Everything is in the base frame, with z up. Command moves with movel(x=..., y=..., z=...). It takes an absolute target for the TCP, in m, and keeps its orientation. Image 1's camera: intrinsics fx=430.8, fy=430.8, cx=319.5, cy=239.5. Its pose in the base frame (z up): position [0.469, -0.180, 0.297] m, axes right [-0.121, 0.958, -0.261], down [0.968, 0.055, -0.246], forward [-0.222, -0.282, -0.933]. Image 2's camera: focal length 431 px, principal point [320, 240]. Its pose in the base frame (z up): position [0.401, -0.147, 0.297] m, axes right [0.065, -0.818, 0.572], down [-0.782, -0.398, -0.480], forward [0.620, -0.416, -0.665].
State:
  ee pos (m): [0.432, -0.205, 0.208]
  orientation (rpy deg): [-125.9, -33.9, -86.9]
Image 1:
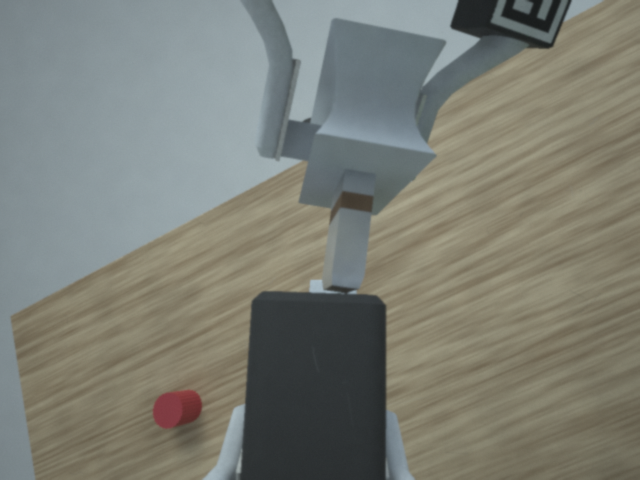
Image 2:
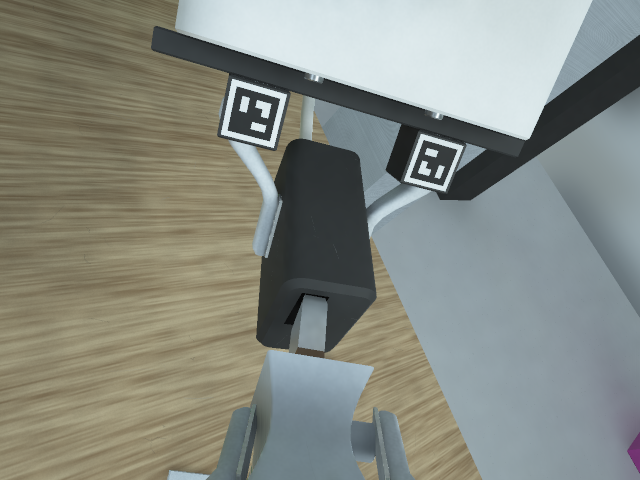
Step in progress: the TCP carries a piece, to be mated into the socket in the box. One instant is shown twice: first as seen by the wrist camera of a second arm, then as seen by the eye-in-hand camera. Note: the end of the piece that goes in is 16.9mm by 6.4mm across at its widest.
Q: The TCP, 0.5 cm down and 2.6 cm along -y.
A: movel(x=0.432, y=-0.231, z=0.203)
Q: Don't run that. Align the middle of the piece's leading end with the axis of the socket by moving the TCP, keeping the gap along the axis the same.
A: movel(x=0.432, y=-0.206, z=0.205)
